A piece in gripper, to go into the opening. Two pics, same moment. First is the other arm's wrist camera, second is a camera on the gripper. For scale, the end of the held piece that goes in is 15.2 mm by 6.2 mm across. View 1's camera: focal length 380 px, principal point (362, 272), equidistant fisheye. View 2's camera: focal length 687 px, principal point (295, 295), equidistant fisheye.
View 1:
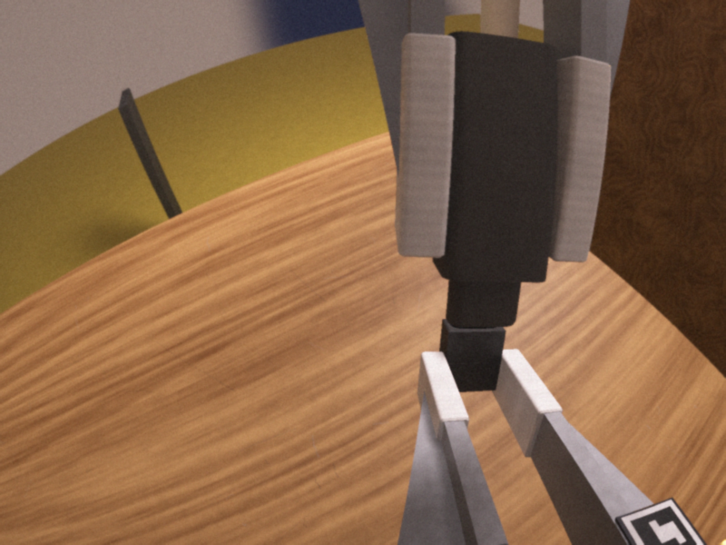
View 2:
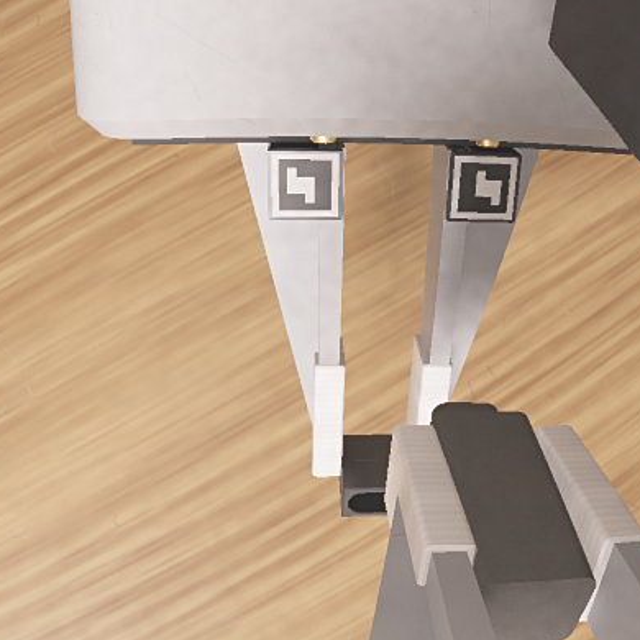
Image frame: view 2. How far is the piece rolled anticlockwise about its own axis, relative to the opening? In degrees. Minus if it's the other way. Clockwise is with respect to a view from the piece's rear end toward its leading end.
-2
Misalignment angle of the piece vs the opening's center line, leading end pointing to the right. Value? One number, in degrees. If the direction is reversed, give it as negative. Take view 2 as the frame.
0
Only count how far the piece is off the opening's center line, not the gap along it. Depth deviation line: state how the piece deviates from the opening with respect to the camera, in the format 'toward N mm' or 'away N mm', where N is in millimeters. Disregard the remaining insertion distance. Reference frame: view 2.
toward 40.8 mm
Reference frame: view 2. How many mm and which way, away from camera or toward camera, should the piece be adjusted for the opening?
40.8 mm away from the camera.
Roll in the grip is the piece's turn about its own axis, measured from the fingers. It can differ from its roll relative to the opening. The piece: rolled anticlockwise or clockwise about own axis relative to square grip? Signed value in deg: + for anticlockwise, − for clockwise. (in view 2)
0
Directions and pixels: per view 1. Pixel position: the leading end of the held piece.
(480, 321)
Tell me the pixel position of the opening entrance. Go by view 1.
(473, 324)
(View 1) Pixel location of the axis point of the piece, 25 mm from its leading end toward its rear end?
(492, 199)
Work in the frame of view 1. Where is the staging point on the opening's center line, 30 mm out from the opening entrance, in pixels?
(482, 236)
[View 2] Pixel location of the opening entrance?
(378, 503)
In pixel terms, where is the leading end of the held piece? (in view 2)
(464, 413)
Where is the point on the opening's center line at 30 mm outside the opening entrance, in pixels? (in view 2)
(388, 586)
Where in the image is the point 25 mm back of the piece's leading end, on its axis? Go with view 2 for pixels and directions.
(489, 491)
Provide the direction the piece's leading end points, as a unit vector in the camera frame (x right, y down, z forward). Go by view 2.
[0.01, -0.45, 0.89]
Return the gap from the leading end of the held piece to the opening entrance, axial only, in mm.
19.8 mm
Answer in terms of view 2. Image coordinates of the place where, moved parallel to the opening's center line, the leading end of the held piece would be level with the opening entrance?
(448, 364)
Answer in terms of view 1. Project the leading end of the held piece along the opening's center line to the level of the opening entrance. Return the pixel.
(469, 401)
